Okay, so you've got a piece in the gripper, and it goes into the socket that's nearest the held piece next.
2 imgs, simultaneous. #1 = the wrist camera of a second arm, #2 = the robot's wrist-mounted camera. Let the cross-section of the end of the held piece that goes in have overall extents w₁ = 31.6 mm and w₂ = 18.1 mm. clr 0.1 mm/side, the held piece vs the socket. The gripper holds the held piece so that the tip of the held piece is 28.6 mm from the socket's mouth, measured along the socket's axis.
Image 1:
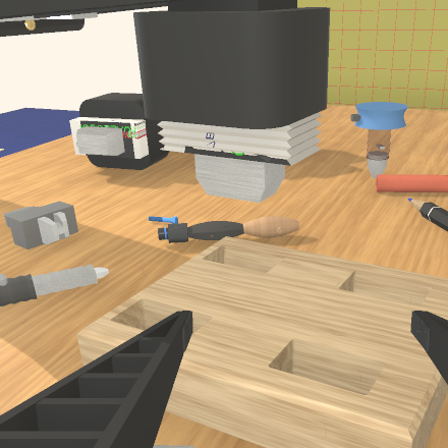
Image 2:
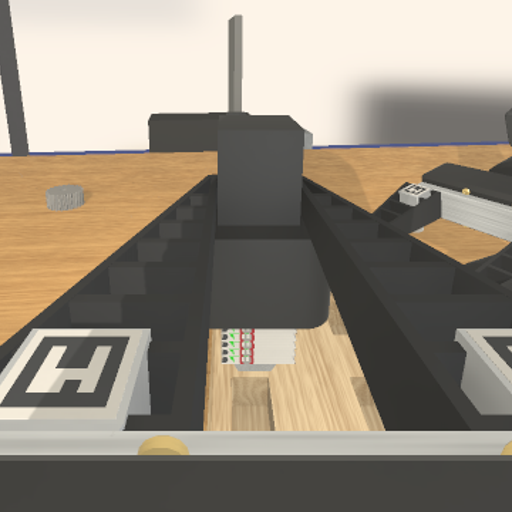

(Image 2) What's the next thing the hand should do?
It's lined up and straight, so guide it straight in.
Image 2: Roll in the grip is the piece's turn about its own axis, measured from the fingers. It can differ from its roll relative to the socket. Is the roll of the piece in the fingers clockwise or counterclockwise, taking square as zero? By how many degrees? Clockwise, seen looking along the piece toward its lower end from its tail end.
0 degrees
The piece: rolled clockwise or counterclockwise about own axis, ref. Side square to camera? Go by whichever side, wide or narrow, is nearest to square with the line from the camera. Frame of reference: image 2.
counterclockwise
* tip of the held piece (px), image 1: (241, 193)
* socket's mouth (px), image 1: (243, 257)
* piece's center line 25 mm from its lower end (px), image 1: (238, 130)
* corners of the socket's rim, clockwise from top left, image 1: (201, 259), (223, 244), (286, 256), (266, 273)
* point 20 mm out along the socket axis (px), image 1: (242, 213)
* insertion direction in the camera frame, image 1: [0.02, 0.88, 0.48]
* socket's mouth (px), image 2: (251, 403)
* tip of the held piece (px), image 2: (252, 350)
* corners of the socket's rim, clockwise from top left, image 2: (231, 376), (268, 376), (275, 434), (232, 434)
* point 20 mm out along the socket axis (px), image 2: (252, 366)
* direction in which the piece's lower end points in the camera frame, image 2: [0.00, 0.96, 0.27]
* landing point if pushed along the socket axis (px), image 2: (251, 403)
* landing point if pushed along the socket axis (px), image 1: (243, 257)
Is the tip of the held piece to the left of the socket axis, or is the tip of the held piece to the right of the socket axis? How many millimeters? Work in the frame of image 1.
0.0 mm
